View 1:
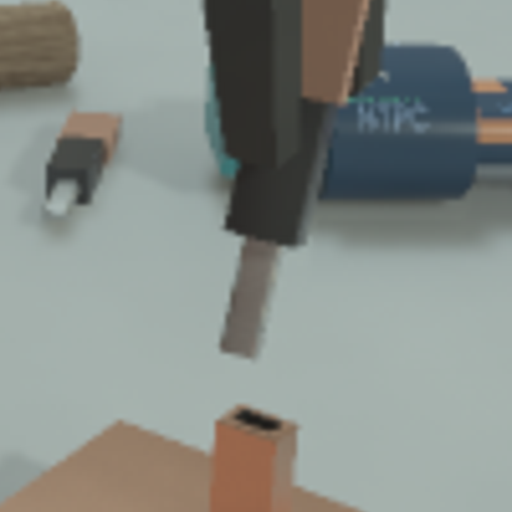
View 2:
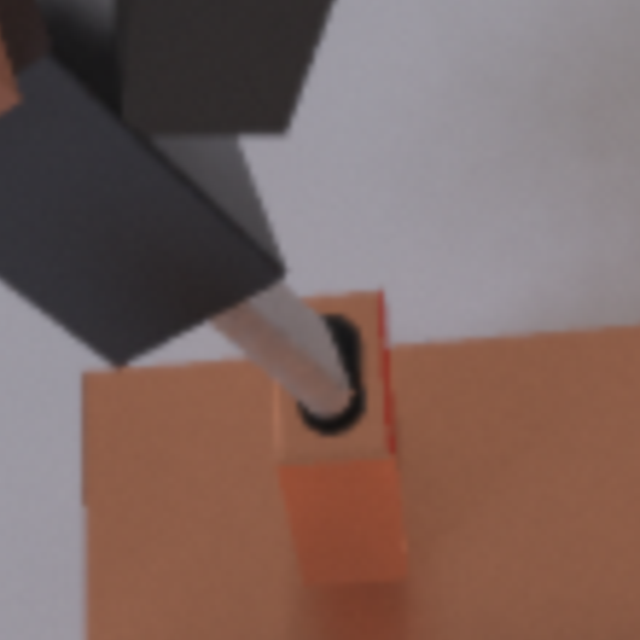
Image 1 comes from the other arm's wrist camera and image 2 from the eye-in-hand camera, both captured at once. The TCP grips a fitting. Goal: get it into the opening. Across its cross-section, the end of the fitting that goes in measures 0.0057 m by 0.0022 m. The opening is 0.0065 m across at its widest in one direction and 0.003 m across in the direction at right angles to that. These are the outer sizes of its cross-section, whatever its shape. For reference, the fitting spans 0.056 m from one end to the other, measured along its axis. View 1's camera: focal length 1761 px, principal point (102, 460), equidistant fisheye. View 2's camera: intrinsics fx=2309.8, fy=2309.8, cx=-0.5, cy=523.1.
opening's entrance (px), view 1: (257, 420)
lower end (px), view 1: (238, 354)
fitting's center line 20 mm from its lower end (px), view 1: (271, 210)
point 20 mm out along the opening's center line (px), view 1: (267, 288)
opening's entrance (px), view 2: (330, 373)
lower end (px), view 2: (319, 367)
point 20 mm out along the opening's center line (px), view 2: (300, 186)
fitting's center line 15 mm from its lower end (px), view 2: (179, 241)
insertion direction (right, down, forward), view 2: [0.20, 0.35, 0.91]
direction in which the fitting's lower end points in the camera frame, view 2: [0.51, 0.30, 0.81]
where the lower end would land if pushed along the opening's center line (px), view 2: (331, 439)
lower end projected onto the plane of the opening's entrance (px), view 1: (234, 412)
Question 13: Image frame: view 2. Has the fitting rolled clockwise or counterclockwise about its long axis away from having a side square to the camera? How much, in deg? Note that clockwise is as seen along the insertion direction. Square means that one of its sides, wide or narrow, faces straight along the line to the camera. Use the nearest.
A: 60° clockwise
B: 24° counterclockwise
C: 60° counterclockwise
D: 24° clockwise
D
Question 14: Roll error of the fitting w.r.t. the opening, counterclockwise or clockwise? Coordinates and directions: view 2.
counterclockwise
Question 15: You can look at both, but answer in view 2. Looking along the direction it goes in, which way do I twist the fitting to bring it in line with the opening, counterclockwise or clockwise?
Twist it 16° clockwise.
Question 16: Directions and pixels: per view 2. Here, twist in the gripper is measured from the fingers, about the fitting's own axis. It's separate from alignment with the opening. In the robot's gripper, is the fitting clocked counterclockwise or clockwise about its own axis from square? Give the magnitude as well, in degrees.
16° counterclockwise
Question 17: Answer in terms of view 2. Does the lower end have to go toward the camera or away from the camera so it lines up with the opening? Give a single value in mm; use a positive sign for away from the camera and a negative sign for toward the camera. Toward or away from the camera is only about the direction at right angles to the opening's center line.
3.7
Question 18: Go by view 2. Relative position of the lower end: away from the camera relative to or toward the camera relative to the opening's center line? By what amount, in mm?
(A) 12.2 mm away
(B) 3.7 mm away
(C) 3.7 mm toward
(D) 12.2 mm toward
C
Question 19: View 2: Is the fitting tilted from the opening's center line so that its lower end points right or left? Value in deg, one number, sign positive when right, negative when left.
19
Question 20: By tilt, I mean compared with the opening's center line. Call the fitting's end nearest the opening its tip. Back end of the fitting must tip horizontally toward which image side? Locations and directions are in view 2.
Right
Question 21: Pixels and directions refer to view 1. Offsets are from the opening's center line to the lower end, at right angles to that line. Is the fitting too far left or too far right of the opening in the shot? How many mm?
Left, 3.2 mm
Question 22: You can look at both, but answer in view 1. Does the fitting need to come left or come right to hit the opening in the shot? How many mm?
Right, 3.2 mm
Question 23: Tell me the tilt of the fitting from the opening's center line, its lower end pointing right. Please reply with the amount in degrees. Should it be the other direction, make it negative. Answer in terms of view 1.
-9
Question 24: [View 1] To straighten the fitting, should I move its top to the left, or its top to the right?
Top to the left
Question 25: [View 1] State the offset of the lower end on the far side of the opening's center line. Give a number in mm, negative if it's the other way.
1.9
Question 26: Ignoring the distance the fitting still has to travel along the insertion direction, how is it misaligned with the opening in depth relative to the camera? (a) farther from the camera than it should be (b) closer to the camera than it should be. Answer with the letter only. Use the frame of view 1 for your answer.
a
